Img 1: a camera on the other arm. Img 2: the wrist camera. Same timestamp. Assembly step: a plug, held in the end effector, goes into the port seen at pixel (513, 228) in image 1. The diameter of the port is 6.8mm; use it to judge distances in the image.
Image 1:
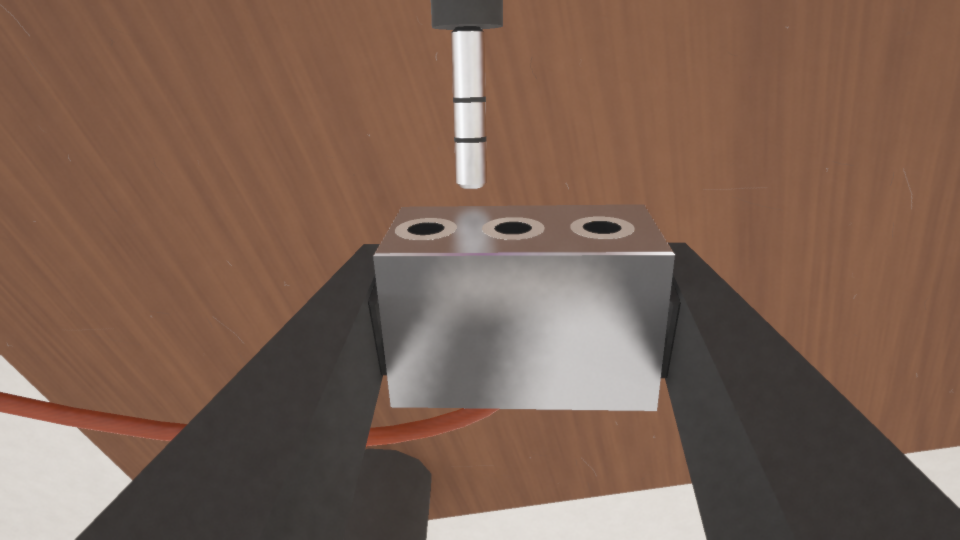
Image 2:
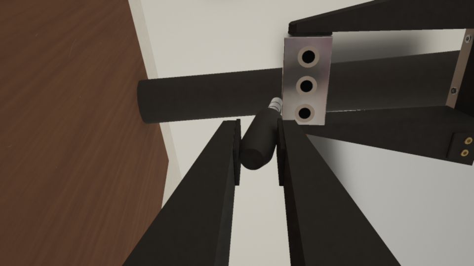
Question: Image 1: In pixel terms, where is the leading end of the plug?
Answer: (471, 186)
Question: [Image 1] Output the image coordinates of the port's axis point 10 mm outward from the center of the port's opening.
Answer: (512, 173)
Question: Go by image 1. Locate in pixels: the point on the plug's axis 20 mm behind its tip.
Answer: (468, 83)
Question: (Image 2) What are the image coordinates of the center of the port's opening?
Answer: (306, 86)
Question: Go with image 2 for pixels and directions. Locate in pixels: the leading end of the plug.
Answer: (277, 102)
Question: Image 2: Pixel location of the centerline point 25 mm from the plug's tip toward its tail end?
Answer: (270, 117)
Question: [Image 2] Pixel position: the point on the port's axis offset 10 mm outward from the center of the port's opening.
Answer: (307, 91)
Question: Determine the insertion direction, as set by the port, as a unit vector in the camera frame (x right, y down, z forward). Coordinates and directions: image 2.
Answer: [0.14, -0.40, 0.91]
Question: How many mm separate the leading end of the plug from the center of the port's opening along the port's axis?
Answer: 3.1 mm
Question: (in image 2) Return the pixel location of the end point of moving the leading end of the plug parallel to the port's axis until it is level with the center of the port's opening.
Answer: (277, 100)
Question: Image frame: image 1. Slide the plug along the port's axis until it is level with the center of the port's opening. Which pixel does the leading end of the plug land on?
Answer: (472, 201)
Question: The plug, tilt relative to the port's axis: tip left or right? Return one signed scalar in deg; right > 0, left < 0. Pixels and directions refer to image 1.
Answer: -1
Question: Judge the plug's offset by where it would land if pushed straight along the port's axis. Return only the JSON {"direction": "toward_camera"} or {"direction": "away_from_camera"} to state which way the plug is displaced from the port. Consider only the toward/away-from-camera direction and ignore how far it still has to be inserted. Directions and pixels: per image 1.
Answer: {"direction": "away_from_camera"}
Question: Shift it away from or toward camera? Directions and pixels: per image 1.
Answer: Toward
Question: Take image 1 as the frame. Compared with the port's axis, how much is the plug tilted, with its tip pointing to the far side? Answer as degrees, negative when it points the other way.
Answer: -7
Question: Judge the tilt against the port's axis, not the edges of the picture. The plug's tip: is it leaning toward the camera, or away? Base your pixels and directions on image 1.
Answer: toward
